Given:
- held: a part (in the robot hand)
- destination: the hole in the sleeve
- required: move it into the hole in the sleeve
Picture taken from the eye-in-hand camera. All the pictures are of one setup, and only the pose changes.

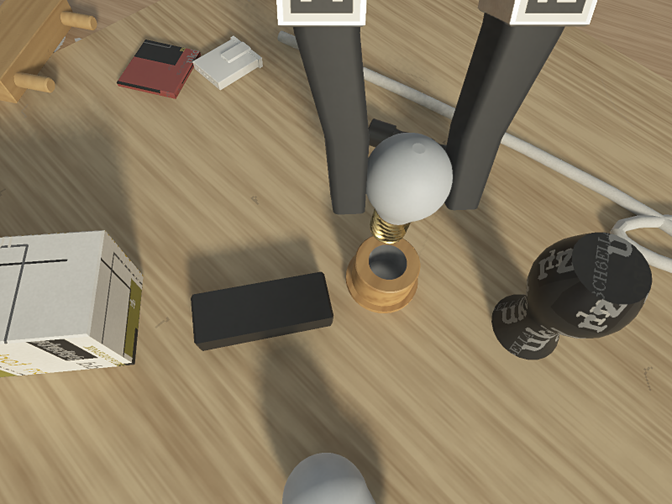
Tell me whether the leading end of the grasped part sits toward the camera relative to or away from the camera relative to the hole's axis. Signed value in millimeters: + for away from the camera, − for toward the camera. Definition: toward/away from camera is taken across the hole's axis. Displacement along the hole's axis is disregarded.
4.8
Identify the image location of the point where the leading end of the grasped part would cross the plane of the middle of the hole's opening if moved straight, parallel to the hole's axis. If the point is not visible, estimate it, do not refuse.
(381, 246)

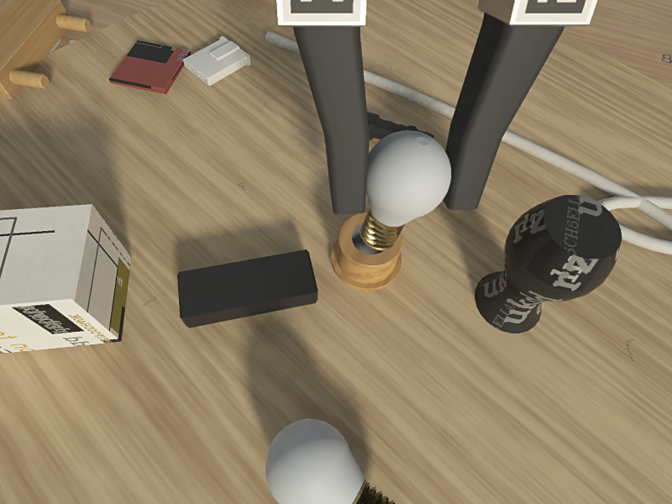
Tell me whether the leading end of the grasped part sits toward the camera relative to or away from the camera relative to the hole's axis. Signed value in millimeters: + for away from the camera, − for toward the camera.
-6.7
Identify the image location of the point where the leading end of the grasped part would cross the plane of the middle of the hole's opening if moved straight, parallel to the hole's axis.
(372, 255)

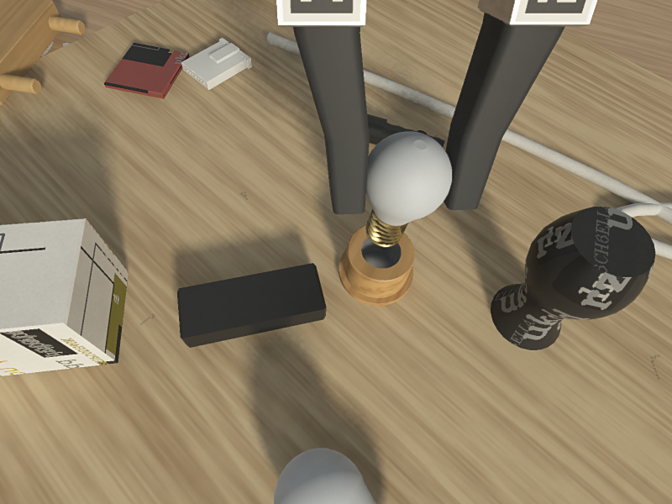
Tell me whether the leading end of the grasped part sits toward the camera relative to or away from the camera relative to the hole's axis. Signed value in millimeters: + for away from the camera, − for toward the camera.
2.5
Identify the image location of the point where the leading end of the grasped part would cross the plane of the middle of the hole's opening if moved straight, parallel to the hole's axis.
(380, 243)

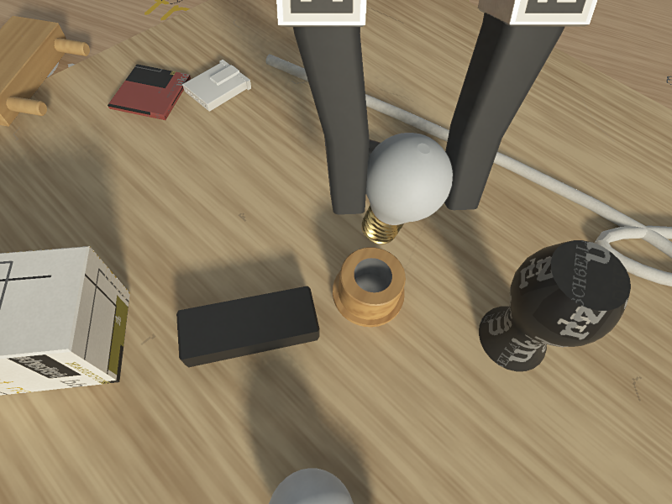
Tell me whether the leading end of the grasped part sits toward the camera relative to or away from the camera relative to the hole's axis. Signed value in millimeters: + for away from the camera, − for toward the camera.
7.9
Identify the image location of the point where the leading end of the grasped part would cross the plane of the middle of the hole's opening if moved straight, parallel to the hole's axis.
(372, 254)

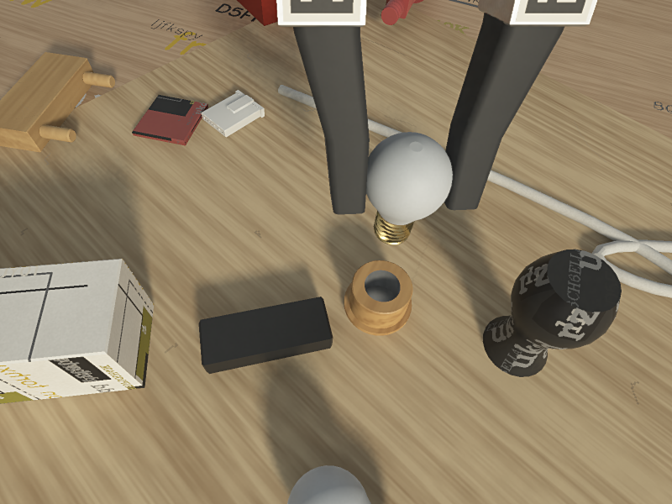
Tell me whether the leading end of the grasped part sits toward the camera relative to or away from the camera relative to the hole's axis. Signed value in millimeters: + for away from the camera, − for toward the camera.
5.0
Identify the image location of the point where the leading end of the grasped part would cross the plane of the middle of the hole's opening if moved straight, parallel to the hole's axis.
(380, 273)

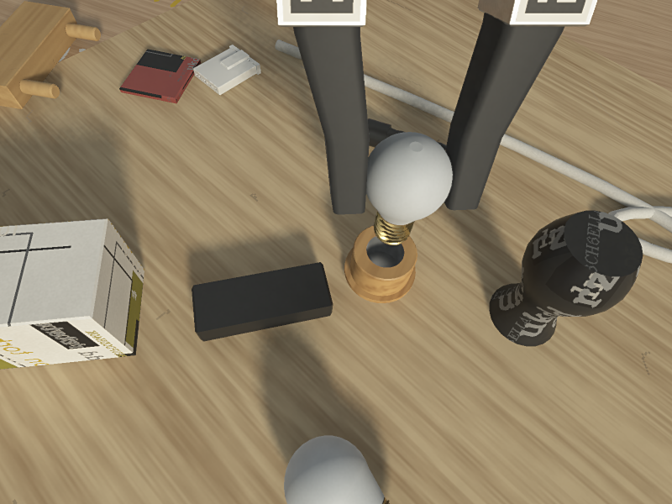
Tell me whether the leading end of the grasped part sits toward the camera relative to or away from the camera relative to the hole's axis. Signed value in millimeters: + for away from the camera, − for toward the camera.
0.0
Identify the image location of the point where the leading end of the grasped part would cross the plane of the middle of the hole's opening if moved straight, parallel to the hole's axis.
(385, 250)

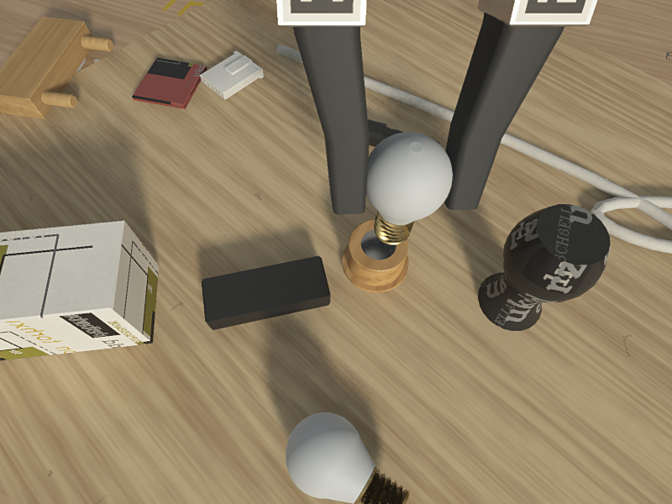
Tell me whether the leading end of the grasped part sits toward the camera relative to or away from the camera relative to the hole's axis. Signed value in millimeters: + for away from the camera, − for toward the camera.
-6.9
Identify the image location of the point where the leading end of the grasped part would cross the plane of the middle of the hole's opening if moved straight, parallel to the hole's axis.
(384, 262)

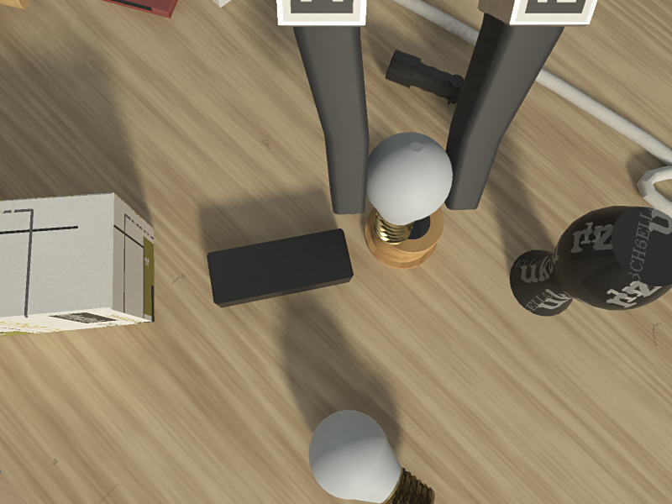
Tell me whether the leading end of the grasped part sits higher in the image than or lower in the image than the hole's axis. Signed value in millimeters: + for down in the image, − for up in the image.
4.1
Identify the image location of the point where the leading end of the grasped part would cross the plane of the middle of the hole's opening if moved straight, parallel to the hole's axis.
(390, 231)
